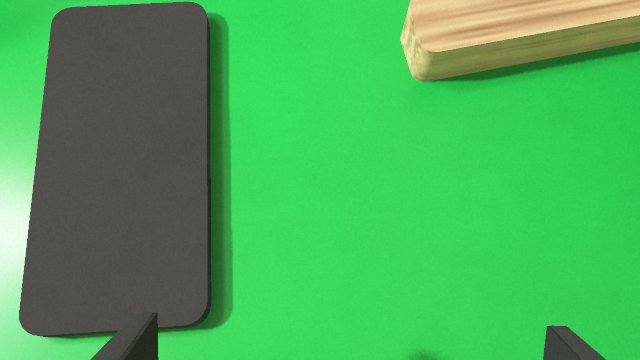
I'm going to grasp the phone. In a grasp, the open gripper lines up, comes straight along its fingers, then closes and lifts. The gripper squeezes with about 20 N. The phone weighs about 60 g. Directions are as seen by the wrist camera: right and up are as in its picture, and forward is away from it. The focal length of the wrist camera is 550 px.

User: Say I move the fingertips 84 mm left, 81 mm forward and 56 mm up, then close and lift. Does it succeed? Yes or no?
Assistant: Yes
